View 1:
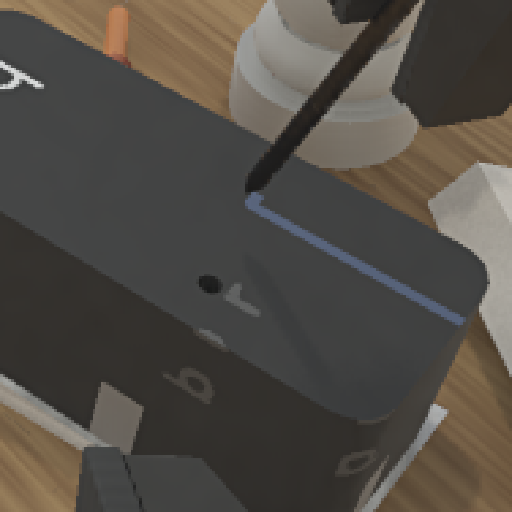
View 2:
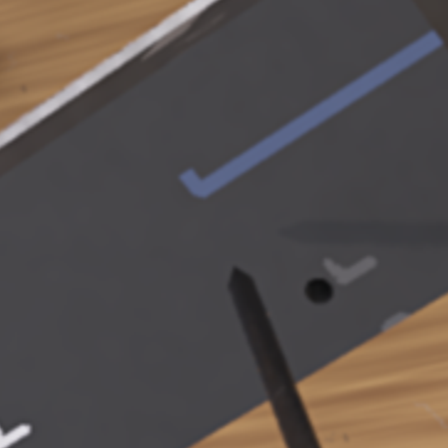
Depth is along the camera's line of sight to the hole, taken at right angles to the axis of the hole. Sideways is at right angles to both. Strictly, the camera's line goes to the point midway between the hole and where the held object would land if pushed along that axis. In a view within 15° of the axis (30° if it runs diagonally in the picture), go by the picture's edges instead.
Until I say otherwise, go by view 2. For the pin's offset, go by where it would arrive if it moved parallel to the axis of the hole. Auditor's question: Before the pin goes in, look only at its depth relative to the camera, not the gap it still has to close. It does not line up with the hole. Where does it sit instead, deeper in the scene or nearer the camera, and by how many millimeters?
Nearer the camera, 3.3 mm

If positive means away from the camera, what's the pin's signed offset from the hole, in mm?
-3.3 mm

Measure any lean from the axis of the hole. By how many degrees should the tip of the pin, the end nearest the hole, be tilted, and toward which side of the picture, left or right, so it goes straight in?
19° to the right

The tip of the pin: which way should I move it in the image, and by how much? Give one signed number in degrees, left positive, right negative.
-19°

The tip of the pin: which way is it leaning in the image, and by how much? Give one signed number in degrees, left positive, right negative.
19°

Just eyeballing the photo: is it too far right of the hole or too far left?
It's too far left.

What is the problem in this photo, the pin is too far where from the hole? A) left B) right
A

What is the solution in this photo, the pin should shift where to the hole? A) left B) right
B
